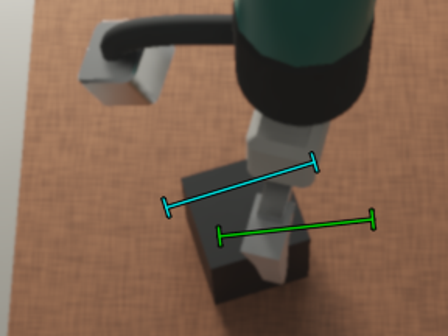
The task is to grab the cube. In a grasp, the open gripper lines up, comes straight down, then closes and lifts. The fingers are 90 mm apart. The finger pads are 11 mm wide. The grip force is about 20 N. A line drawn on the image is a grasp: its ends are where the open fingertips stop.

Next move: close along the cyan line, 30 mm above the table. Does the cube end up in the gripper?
Yes.
